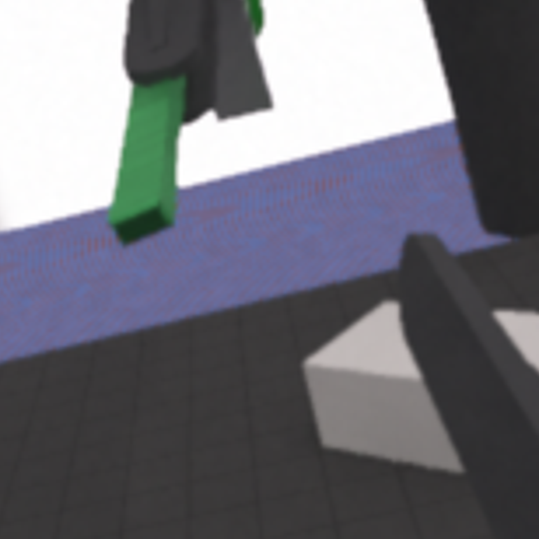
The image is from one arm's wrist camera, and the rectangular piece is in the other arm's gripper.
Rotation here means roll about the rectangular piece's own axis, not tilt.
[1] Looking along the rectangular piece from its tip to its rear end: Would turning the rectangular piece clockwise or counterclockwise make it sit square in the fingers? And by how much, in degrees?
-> Clockwise, 10°
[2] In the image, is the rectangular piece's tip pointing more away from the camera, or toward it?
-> Toward
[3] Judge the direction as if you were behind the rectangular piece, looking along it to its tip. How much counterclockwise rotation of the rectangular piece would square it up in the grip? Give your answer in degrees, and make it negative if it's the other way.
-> 10
